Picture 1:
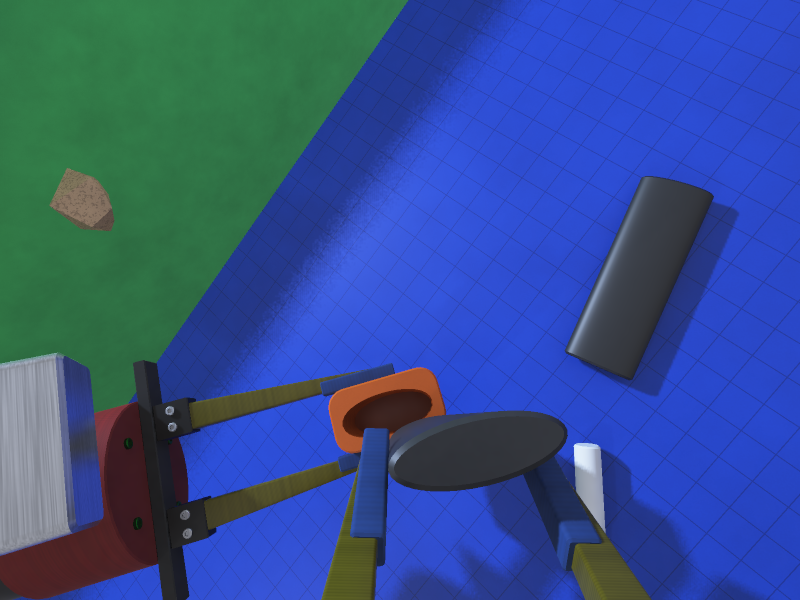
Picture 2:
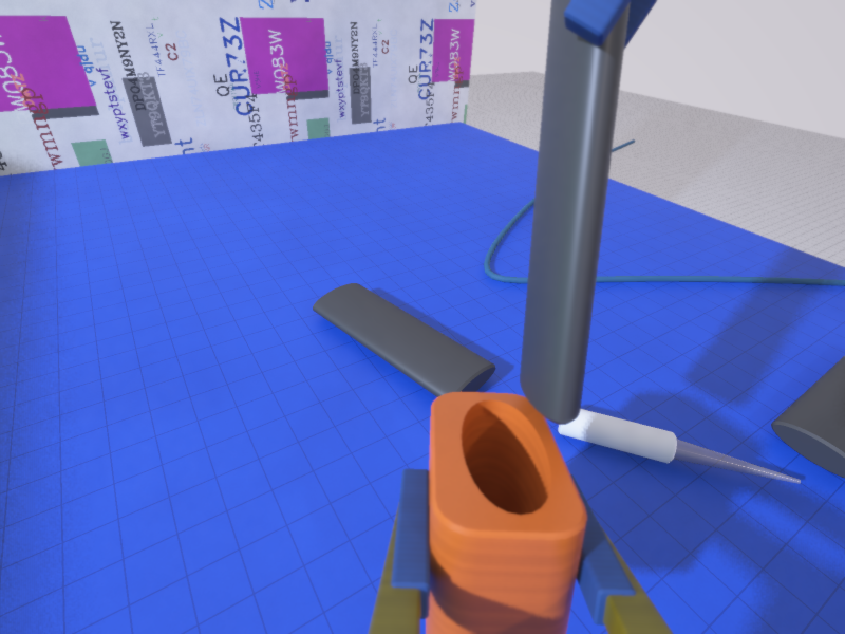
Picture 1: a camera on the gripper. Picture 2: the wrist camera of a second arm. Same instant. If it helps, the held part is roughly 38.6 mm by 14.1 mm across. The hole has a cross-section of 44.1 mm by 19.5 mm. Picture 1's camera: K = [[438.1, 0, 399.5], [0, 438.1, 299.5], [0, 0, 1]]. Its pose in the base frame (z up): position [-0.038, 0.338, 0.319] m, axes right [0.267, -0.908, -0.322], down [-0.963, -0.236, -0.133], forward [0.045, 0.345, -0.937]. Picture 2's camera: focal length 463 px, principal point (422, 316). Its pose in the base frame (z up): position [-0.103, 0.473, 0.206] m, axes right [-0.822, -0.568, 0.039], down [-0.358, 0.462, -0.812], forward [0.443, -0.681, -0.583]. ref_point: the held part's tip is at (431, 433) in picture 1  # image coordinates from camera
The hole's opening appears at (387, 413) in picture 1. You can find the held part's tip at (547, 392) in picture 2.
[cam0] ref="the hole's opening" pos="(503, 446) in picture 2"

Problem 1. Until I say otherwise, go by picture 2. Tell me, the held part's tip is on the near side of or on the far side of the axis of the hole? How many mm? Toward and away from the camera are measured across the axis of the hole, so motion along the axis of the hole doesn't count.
20.2 mm to the far side
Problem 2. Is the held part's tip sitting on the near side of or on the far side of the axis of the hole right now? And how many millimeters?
20.2 mm to the far side
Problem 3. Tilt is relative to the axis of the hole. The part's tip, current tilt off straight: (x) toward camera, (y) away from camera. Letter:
x
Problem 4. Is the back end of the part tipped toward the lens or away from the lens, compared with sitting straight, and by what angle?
Away from the lens, 4.3°
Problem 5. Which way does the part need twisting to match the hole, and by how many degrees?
Counterclockwise, 3.7°
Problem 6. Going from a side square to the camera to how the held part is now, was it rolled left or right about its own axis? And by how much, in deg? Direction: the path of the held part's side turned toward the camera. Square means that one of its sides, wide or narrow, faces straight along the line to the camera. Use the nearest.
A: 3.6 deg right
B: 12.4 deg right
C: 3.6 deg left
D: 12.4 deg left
B
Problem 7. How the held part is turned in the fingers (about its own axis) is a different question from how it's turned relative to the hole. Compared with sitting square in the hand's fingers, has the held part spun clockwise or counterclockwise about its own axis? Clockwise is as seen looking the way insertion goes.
Counterclockwise
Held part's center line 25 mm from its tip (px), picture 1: (436, 435)
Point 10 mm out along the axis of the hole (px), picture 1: (385, 413)
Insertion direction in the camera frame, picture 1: [0.05, 0.24, 0.97]
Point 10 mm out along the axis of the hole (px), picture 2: (506, 409)
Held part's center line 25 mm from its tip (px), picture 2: (556, 301)
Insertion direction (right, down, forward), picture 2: [-0.03, 0.94, 0.33]
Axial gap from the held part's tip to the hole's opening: 5.3 mm
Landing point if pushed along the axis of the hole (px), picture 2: (545, 410)
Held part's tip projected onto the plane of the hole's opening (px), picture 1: (431, 432)
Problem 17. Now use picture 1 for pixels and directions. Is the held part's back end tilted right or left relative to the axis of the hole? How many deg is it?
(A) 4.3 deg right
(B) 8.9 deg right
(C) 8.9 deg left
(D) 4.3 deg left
A
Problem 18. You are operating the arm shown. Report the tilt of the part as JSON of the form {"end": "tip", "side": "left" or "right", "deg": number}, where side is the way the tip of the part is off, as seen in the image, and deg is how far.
{"end": "tip", "side": "left", "deg": 4.3}
